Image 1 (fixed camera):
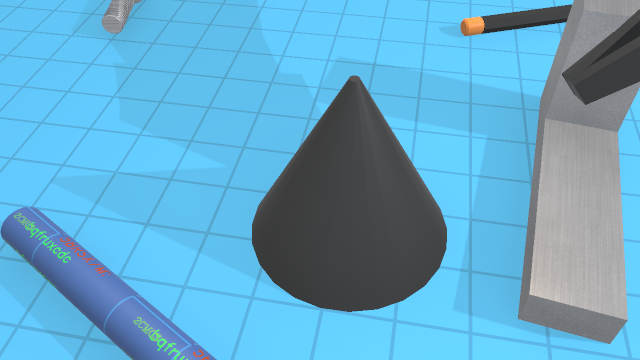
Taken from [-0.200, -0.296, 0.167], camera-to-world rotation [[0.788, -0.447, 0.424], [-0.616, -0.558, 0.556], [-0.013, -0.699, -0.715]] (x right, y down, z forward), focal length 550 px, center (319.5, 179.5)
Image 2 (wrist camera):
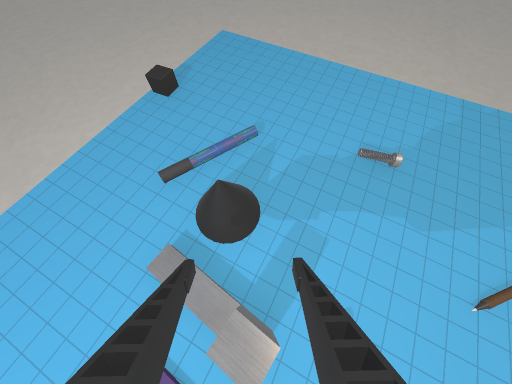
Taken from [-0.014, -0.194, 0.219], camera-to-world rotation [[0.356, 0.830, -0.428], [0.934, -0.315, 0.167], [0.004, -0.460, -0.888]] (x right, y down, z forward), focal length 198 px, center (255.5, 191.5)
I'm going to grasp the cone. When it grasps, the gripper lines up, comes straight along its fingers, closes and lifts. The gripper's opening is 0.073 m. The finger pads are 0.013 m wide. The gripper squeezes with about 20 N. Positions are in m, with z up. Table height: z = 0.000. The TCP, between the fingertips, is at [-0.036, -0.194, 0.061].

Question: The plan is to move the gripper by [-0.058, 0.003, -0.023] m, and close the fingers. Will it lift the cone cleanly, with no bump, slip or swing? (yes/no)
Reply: no

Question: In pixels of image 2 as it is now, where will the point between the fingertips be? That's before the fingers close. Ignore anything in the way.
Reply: [228, 208]

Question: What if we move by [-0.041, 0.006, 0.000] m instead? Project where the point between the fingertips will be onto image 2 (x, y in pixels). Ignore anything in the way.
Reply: [234, 214]

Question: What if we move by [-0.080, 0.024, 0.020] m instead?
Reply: [238, 158]

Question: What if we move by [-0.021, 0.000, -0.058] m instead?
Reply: [240, 253]

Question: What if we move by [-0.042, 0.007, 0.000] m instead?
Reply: [235, 213]

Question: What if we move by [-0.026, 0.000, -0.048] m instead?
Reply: [237, 246]
